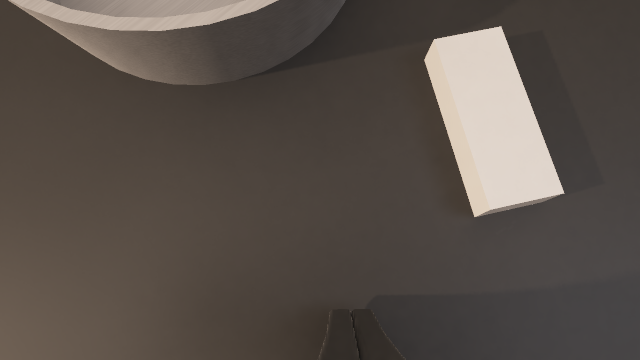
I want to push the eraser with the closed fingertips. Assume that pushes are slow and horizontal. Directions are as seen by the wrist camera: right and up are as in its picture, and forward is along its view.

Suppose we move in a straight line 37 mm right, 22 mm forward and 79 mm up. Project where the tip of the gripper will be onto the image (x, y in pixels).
(459, 64)

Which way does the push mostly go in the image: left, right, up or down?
up

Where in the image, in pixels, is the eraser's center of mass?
(488, 120)

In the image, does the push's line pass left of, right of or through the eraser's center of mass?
Left of it

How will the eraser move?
It slides, and turns clockwise by about 15° (seen from above).
